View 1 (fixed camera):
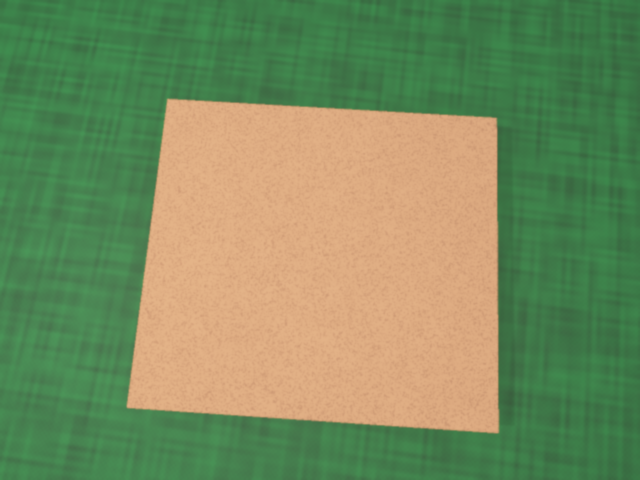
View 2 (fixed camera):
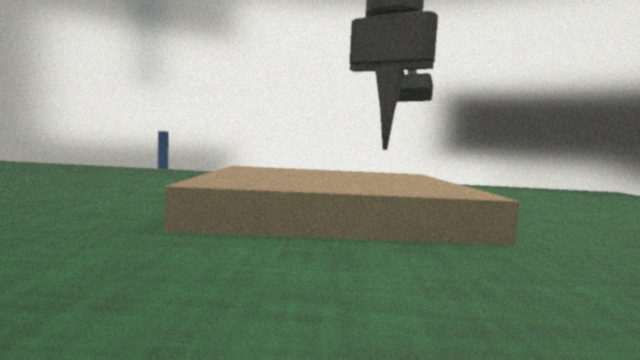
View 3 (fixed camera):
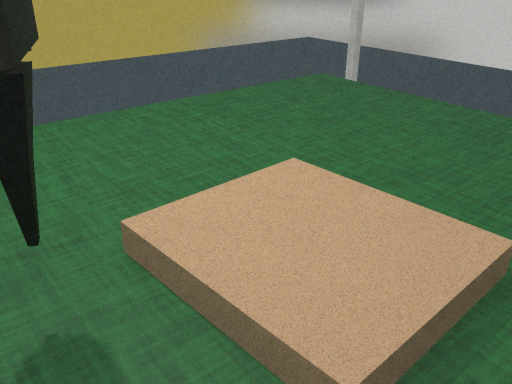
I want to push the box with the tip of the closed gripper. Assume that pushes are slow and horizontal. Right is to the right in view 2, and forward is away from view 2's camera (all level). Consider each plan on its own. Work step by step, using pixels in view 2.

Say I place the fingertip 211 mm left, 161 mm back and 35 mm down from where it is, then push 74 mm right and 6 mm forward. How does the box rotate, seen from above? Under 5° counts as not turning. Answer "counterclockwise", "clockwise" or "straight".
Center of mass: (333, 193)
Path: (140, 189) to (240, 192)
Looking along the push, its line passes 1 mm left of the center of mass.
That leaves almost no lever to turn it.
Answer: straight

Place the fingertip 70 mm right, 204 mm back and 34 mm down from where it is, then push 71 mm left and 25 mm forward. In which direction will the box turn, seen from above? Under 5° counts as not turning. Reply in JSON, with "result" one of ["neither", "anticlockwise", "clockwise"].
Center of mass: (333, 193)
Path: (547, 215) to (425, 203)
Looking along the push, its line passes 4 mm left of the center of mass.
That leaves almost no lever to turn it.
Answer: {"result": "neither"}

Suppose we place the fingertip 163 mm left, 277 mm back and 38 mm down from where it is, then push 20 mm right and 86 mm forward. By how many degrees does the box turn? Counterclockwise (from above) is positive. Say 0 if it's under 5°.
Center of mass: (333, 193)
Path: (119, 234) to (220, 203)
Looking along the push, its line passes 67 mm left of the center of mass.
Pushing on the left turns it clockwise.
Answer: -18
